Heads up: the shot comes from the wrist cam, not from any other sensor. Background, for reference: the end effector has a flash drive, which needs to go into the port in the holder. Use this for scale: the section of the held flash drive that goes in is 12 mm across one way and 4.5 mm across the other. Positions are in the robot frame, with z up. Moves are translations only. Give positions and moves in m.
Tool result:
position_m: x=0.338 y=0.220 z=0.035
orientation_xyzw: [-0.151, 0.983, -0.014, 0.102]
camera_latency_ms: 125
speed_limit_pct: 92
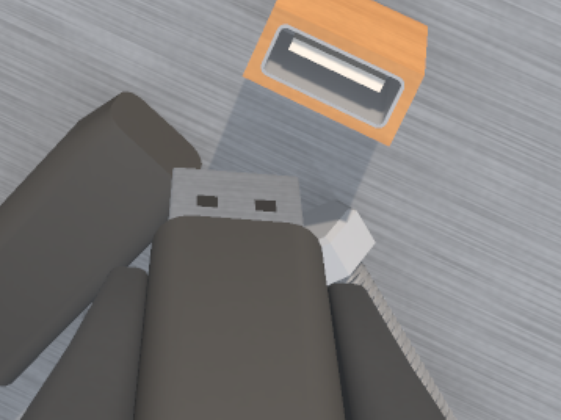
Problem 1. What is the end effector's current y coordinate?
0.220 m
